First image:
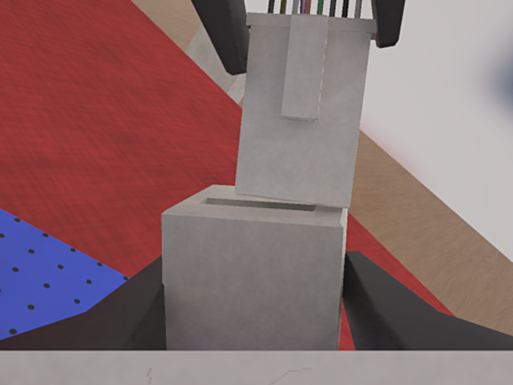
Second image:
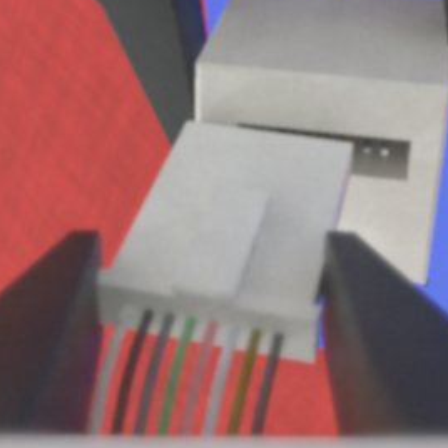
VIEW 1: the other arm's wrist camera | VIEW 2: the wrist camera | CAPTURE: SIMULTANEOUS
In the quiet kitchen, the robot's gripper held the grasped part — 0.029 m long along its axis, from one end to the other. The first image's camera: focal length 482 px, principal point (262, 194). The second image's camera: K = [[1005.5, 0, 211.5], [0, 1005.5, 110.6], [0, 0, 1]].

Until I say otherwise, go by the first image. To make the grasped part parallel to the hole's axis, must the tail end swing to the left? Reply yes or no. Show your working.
Tip at (292, 200)
20 mm back along its center line: (306, 78)
If it were straight, that would be at (297, 77)
The difference has a component of 9.4 px to the right
At about 6.22 px/mm, that's 9.4 / 6.22 = 1.5 mm
Its tail end leans asin(1.5 / 20) = 4° that way, so its tip points to the left
So: Yes
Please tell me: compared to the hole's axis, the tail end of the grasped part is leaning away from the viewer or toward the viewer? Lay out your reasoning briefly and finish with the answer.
If it were straight, the grasped part would be seen about 79° from end-on
It's seen about 83° from end-on
Its tail end leans 83 - 79 = 4° away from the viewer, so its tip points toward the viewer
So: Away
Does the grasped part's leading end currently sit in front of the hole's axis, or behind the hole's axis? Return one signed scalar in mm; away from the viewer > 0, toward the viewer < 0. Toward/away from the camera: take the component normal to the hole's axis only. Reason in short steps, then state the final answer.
The first image: tip at (292, 200), hole at (257, 204)
The second image: tip at (268, 147), hole at (322, 152)
Let g be the gap along the axis, d the offset away from the first image's camera, and s the offset to the right in the first image
s ≈ 5.8 mm
In the first image it looks 0.8 mm out along the axis: 0.98 g + 0.21 d - 0.01 s = 0.8
In the second image it looks 0.6 mm out along the axis: 0.48 g + 0.85 d + 0.23 s = 0.6
Solving: g = 1.2 mm, d = -1.5 mm
So: -1.5
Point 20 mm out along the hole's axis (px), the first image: (260, 84)
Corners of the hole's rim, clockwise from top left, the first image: (197, 203), (207, 197), (316, 204), (313, 211)
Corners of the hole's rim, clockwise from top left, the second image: (237, 122), (412, 141), (407, 181), (236, 162)
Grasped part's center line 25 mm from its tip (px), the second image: (214, 290)
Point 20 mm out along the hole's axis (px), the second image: (303, 249)
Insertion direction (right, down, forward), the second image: [0.19, -0.43, 0.88]
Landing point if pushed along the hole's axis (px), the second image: (270, 142)
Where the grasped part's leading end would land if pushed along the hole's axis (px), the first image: (292, 207)
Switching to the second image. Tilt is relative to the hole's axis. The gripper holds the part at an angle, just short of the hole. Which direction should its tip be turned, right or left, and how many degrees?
Left, 3 degrees
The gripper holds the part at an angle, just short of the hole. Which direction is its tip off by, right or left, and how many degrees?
Right, 3 degrees
